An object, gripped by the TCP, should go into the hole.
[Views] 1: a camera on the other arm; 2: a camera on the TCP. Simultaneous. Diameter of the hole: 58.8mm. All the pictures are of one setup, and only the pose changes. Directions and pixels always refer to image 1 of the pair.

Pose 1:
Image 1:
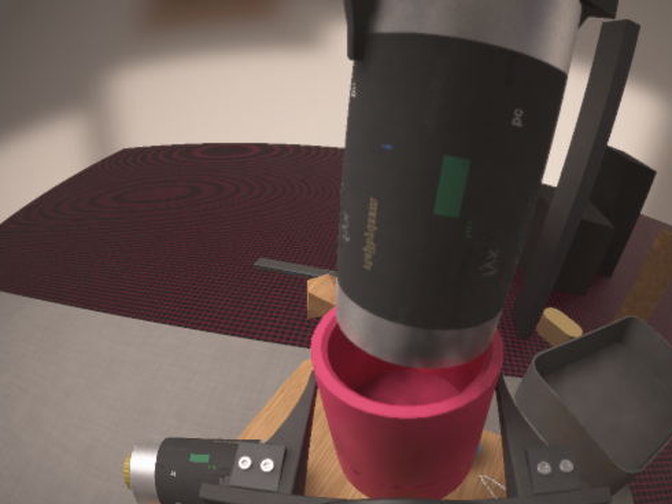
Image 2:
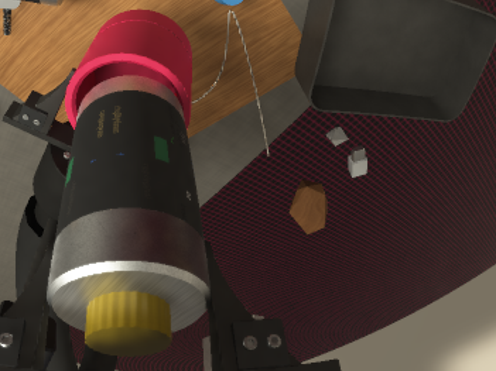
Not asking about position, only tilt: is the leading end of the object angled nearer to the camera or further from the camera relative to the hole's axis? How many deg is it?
3.4° nearer

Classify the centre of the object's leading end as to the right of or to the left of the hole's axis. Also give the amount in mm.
3 mm right

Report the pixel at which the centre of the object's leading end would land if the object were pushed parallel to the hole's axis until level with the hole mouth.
(414, 334)

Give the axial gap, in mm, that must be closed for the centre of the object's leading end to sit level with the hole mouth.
8 mm

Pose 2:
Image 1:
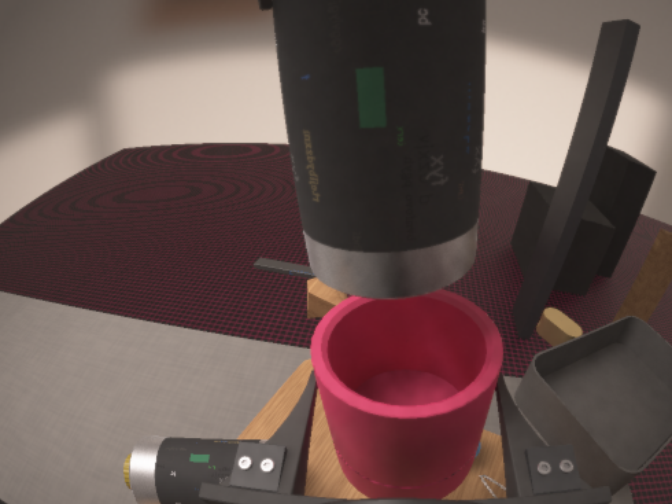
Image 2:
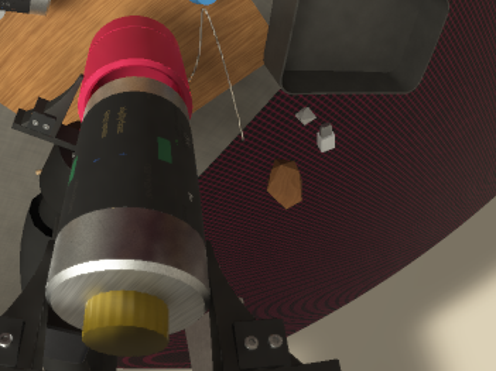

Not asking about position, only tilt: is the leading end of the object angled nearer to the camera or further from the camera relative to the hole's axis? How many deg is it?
0.2° further

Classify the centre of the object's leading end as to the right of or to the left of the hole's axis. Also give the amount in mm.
5 mm left

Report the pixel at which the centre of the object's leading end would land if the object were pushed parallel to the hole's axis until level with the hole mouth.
(393, 318)

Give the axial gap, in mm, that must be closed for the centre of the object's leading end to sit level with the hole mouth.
28 mm
